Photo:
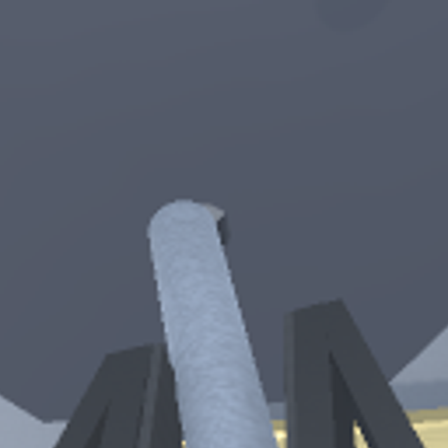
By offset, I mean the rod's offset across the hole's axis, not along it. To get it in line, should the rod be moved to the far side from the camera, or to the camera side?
To the far side from the camera, 8 mm.
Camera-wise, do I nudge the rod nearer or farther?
farther
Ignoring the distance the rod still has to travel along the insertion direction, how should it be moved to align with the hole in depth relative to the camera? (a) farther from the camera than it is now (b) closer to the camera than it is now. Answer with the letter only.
a
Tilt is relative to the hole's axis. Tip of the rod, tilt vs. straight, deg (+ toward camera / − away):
-2°
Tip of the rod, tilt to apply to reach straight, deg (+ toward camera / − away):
2°
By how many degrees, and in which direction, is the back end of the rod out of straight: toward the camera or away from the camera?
2°, toward the camera
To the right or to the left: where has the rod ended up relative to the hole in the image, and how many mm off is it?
To the left, 2 mm
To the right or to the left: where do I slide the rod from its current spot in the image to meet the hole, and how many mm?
To the right, 2 mm
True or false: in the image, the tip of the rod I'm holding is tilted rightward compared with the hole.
False
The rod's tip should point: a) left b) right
b
